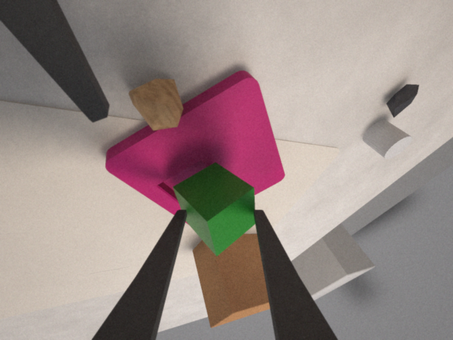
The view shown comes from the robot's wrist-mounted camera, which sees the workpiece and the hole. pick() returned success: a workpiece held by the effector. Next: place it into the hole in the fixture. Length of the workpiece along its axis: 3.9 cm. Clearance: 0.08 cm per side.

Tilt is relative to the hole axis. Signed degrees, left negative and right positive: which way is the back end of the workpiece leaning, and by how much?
+22°

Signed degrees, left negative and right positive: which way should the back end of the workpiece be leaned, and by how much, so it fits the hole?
-22°

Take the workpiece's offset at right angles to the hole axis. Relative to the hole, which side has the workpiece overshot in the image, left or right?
Right

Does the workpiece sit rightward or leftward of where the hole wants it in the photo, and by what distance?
Rightward, 4 mm

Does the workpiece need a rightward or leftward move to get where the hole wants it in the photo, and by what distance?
Leftward, 4 mm

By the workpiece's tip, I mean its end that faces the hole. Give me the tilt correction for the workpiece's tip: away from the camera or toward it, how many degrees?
Toward the camera, 10°

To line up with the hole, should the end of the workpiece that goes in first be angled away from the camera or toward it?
toward

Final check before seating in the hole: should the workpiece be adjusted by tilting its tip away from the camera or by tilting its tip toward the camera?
It should be adjusted by tilting its tip 10° toward the camera.

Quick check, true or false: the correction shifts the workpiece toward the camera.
False

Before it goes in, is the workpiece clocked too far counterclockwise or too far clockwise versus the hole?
clockwise
